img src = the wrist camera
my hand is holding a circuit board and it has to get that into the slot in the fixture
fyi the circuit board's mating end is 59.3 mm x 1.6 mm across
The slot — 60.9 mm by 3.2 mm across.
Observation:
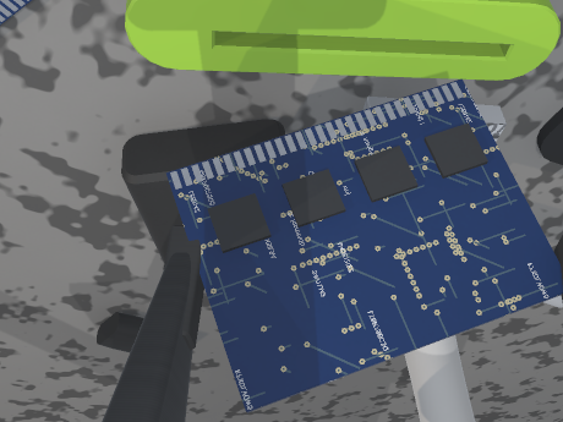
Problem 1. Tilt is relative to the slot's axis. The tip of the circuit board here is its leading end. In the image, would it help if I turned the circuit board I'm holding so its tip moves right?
Yes
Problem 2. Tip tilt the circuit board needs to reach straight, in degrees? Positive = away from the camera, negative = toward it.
+15°
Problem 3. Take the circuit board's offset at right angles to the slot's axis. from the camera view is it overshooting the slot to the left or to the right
to the left
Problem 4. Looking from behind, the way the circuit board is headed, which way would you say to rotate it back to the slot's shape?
Clockwise.
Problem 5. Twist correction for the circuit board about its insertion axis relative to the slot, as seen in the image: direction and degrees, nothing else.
clockwise 10°
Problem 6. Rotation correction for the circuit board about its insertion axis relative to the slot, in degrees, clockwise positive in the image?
+10
